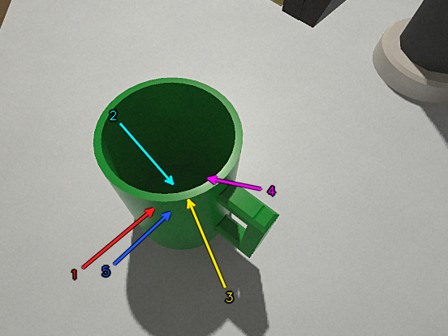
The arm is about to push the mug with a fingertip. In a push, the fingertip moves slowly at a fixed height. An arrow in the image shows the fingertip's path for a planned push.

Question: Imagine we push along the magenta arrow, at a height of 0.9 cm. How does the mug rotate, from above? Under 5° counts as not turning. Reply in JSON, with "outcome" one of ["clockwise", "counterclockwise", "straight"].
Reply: {"outcome": "counterclockwise"}
